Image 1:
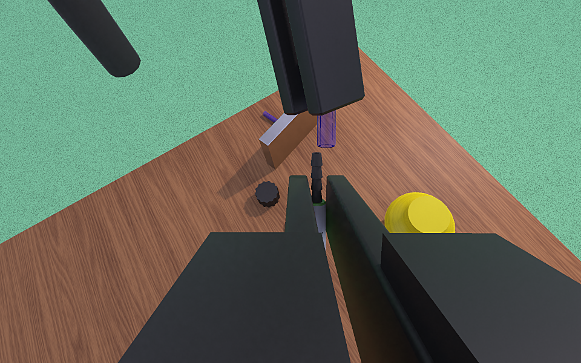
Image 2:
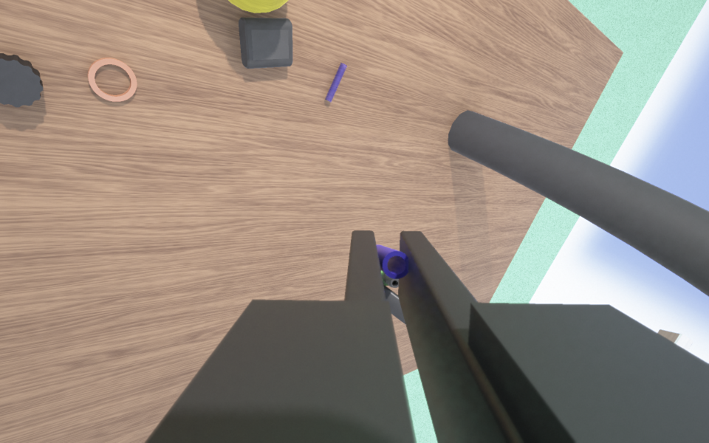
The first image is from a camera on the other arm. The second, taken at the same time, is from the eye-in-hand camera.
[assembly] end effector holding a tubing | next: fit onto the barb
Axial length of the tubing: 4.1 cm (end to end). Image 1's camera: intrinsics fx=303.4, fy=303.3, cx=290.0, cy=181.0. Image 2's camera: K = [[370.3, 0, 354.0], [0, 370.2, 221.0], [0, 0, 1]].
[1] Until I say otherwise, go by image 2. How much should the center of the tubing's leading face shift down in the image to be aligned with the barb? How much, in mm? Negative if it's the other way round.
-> +10.8
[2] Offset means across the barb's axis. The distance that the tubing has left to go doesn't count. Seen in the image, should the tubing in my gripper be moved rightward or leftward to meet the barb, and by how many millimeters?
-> Rightward, 6.4 mm
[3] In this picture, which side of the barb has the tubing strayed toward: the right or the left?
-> It has strayed toward the left.
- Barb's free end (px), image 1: x=316, y=153
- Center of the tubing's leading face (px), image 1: x=326, y=146
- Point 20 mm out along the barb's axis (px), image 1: x=316, y=98
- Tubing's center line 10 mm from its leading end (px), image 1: x=326, y=121
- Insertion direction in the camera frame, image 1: [0.03, 0.95, 0.32]
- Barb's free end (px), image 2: x=395, y=283
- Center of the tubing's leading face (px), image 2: x=378, y=254
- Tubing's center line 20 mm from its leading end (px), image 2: x=385, y=258
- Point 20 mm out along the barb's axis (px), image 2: x=405, y=291
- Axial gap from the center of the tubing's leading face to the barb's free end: 0.2 mm
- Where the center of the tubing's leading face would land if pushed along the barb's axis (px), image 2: x=378, y=254
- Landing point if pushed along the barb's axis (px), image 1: x=326, y=146
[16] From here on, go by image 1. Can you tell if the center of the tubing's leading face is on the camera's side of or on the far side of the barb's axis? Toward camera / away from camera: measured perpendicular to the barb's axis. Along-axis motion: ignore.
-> Far side
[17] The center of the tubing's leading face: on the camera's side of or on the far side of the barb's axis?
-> Far side
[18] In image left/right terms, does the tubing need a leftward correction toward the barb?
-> Yes
